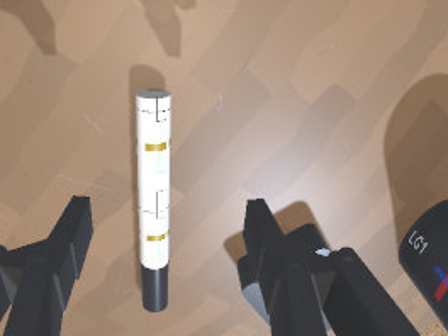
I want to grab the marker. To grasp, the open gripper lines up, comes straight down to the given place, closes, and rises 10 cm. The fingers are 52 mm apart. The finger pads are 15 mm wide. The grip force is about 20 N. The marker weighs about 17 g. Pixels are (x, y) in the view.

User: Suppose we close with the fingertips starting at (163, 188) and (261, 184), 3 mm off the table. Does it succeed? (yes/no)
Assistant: no
